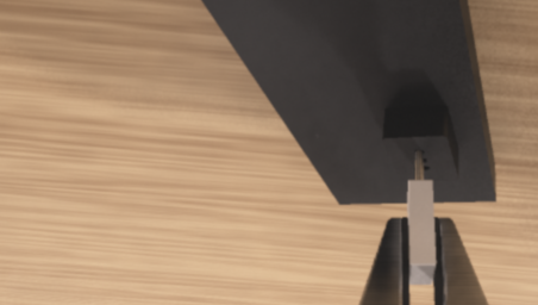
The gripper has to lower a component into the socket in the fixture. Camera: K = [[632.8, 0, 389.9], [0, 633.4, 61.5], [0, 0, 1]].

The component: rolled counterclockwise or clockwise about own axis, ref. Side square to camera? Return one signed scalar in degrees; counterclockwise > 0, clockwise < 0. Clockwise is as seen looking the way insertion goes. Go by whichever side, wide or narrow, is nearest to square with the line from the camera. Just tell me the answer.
-2.8
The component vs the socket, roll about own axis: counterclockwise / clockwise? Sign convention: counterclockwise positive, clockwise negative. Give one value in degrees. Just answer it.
-11.9
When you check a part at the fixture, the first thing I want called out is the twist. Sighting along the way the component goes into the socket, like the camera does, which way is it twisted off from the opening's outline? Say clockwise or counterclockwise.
clockwise
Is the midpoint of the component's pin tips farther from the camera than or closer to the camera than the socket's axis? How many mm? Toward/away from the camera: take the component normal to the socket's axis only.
0.6 mm closer
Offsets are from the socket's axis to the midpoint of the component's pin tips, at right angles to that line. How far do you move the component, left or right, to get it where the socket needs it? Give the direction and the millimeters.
0.7 mm right
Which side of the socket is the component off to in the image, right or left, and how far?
Left, 0.7 mm
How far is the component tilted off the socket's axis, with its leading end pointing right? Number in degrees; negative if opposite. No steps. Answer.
-3.9
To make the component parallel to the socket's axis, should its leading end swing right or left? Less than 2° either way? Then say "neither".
right
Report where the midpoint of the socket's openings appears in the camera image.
(422, 160)
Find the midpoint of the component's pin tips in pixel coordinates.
(418, 160)
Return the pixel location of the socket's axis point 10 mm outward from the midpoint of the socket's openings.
(420, 207)
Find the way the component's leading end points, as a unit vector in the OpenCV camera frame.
[0.00, -0.81, 0.59]
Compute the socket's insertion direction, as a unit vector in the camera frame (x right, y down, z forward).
[0.07, -0.81, 0.58]
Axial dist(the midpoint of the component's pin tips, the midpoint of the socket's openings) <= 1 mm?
yes
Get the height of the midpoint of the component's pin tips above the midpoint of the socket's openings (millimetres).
0.2
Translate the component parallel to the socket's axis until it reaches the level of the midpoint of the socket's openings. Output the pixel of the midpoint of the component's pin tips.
(418, 159)
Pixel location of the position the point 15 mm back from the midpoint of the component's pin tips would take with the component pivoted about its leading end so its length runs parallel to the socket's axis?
(415, 232)
